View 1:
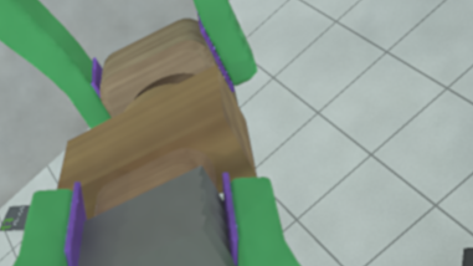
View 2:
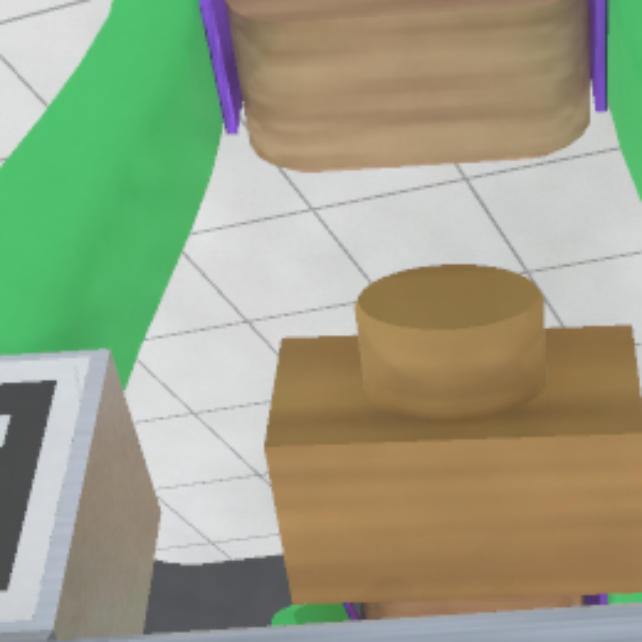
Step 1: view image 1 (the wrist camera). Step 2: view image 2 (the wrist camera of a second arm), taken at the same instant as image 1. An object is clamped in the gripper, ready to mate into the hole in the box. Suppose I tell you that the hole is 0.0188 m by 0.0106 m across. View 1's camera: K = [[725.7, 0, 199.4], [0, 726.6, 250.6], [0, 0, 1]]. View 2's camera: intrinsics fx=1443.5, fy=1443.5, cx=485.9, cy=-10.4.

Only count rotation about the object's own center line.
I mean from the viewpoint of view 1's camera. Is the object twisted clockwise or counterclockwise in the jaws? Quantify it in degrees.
counterclockwise, 25 degrees
